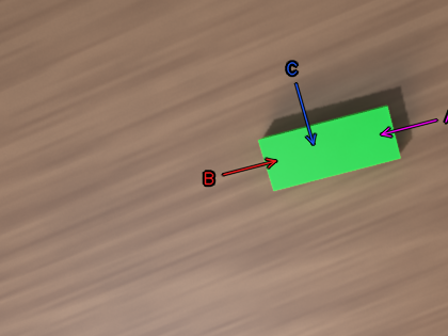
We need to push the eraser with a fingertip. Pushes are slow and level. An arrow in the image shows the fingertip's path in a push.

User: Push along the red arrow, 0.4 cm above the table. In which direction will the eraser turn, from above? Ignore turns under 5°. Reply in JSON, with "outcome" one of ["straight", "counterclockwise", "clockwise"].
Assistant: {"outcome": "straight"}
